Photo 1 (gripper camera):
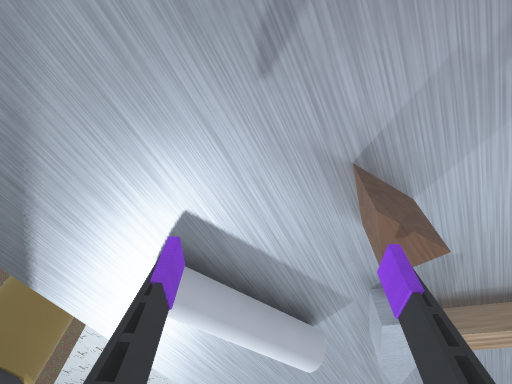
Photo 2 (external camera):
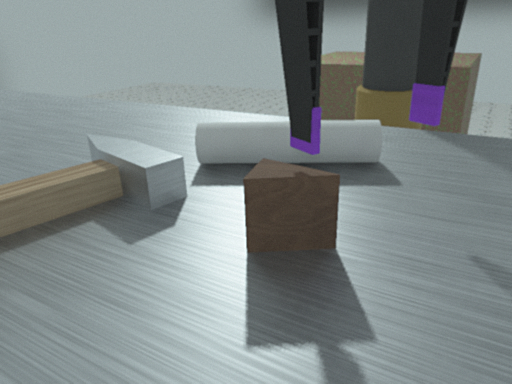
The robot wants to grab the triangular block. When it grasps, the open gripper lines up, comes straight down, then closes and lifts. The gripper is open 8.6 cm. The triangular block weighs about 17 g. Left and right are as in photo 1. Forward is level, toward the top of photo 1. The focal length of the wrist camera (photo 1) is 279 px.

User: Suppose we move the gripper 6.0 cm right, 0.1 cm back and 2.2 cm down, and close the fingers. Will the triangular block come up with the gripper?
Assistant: Yes.

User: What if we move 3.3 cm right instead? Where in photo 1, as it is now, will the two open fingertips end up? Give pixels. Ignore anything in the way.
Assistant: (257, 253) and (459, 260)

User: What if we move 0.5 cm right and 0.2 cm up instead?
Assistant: (192, 255) and (395, 262)

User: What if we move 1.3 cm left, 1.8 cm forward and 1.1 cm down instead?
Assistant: (153, 203) and (354, 209)

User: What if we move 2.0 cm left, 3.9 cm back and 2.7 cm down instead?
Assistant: (171, 260) and (315, 265)
